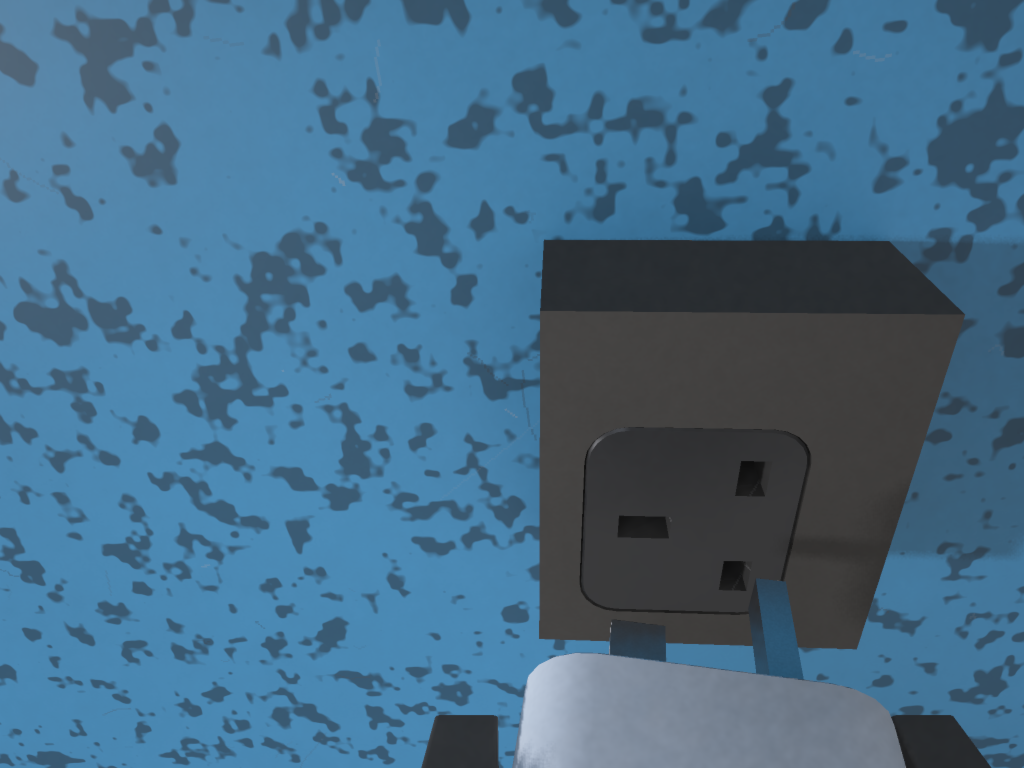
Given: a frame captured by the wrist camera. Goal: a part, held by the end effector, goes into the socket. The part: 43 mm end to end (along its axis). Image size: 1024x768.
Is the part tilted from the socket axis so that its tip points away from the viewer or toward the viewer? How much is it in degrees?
Toward, 1°

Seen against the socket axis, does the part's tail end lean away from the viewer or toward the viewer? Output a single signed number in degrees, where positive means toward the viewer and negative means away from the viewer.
-1

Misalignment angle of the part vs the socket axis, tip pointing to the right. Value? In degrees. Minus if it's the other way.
6

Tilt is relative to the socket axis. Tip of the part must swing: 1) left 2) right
1

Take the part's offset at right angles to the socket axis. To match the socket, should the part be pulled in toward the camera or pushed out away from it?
Pulled in

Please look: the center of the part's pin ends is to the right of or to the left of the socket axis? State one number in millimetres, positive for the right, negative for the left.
-3

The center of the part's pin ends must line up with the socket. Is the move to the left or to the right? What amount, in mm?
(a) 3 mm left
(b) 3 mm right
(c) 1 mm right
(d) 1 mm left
b

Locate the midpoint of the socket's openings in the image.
(688, 528)

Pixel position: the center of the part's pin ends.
(687, 635)

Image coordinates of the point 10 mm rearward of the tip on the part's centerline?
(690, 693)

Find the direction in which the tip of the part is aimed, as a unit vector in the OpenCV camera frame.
[0.16, -0.55, 0.82]

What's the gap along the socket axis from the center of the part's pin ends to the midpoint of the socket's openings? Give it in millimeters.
21 mm

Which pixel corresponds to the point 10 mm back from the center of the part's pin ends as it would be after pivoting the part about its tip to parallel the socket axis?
(698, 692)
